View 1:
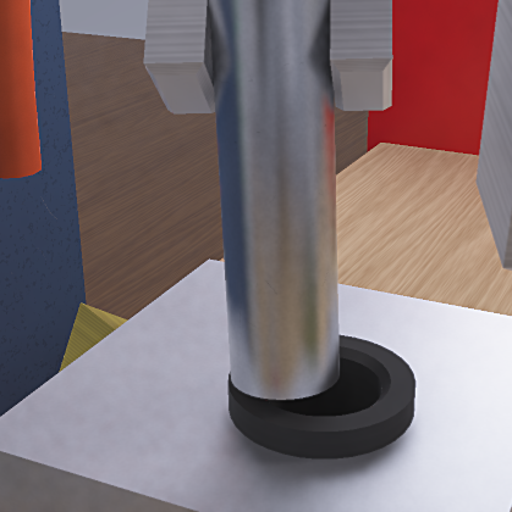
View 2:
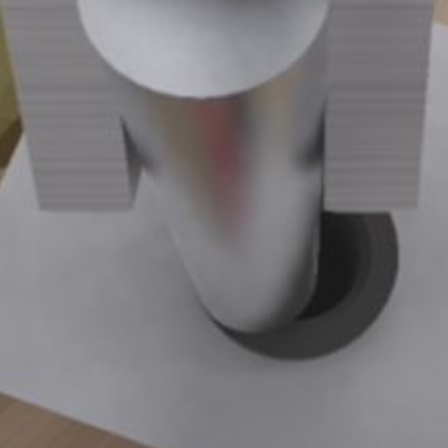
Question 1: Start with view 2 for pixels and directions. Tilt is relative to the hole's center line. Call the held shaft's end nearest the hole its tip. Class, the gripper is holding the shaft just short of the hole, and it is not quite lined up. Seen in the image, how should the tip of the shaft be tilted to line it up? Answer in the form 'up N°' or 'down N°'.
up 4.5°
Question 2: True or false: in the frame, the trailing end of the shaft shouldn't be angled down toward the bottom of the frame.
False
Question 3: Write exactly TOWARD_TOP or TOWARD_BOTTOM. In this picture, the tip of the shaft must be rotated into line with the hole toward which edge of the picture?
TOWARD_TOP
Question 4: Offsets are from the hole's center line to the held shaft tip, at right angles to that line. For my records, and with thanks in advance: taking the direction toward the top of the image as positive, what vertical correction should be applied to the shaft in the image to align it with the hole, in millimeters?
+4.9 mm
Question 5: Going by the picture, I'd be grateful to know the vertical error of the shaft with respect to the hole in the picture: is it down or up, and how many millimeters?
Down, 4.9 mm
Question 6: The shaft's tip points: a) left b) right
b
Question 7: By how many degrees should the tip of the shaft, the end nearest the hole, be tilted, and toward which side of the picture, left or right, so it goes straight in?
2.4° to the left
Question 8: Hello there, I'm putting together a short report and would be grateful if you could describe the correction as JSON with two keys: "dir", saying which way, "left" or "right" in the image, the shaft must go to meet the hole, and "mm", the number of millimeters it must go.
{"dir": "right", "mm": 7.9}
